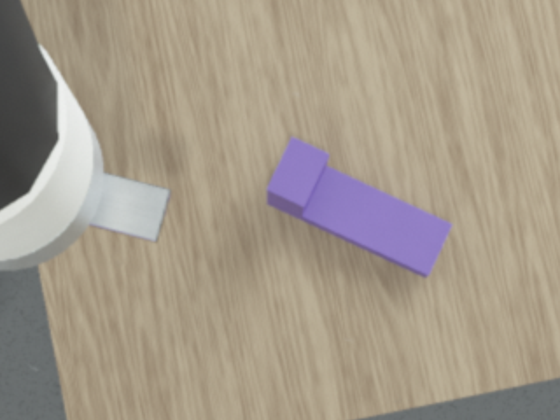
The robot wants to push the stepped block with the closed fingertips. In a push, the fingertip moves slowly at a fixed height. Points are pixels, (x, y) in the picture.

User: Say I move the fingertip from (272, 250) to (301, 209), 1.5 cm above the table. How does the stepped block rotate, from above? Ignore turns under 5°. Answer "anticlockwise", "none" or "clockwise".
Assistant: clockwise
